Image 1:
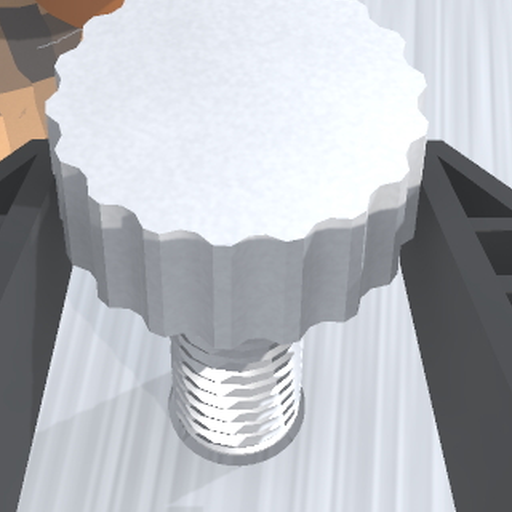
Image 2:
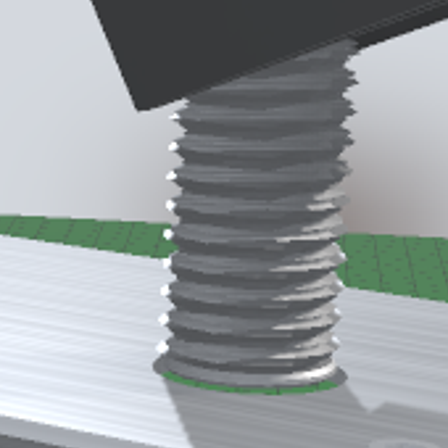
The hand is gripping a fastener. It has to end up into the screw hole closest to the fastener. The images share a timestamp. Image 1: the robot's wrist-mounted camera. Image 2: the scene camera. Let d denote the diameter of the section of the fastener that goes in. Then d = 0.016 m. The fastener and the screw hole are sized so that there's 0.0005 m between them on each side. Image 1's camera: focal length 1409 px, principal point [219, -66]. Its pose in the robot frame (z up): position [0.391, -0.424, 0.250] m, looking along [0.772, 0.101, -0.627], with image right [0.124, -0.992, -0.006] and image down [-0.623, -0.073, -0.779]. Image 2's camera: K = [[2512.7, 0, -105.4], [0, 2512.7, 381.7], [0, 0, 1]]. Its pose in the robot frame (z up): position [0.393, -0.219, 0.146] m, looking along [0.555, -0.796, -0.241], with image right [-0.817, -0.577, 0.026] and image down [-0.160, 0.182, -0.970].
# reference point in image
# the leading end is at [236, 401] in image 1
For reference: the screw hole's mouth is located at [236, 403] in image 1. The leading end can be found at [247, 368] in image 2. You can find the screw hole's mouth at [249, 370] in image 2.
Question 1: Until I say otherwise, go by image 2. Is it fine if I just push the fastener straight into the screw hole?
Yes. It's lined up and straight, so push it straight in.
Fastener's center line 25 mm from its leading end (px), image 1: [236, 275]
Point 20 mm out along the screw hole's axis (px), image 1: [237, 304]
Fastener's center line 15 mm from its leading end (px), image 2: [257, 200]
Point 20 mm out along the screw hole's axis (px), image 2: [263, 144]
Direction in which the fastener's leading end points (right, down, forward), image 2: [-0.03, 0.97, 0.24]
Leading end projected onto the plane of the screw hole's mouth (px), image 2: [247, 370]
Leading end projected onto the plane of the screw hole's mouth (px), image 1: [236, 401]
